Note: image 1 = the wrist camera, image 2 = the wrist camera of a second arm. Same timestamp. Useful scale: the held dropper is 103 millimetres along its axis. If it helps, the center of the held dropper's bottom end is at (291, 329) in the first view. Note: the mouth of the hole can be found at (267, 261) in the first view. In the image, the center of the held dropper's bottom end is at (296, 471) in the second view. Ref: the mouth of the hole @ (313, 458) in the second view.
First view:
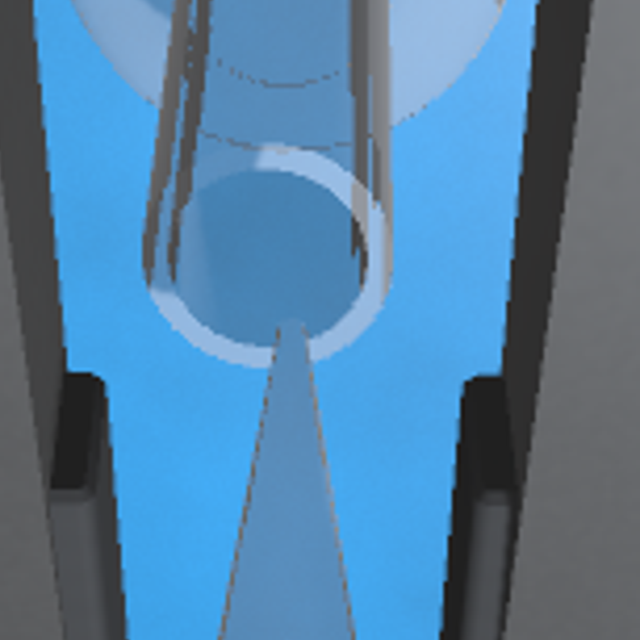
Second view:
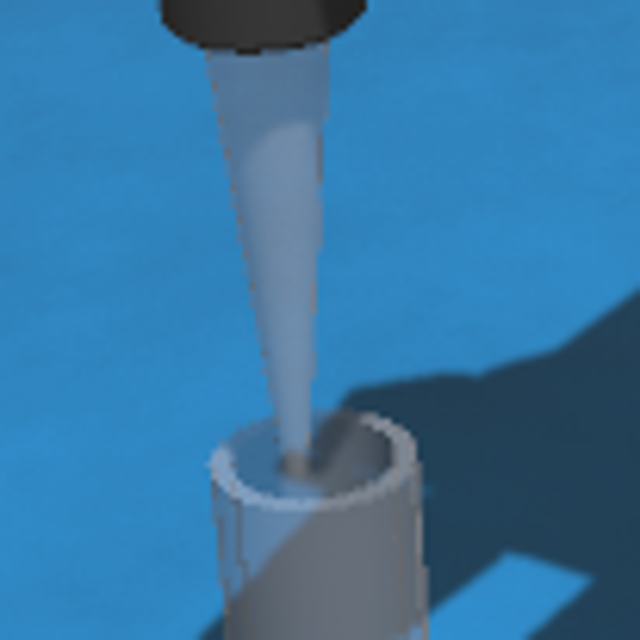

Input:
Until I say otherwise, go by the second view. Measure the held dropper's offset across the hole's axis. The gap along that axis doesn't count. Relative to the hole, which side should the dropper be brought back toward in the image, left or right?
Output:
Right
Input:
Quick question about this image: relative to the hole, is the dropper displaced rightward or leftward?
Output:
It's displaced leftward.
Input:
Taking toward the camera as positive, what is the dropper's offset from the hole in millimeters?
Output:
5.5 mm
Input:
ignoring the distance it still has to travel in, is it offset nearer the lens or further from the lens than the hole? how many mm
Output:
nearer the lens, 5.5 mm
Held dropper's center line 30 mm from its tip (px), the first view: (288, 560)
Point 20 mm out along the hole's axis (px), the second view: (298, 284)
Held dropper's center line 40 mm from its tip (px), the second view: (270, 105)
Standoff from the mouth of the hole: 1.7 mm
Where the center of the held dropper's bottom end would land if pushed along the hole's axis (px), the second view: (297, 486)
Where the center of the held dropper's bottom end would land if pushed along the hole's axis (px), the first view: (292, 317)
